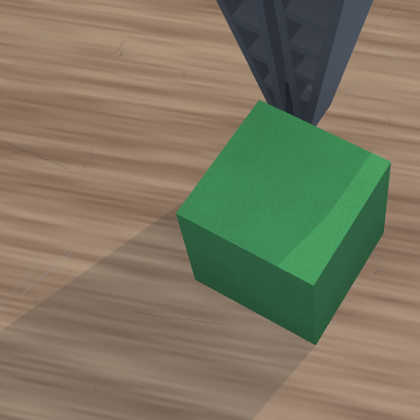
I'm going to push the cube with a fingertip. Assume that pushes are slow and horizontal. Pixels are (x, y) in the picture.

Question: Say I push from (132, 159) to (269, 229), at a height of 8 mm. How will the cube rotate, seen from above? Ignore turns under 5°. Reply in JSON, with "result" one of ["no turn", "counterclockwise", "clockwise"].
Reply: {"result": "no turn"}
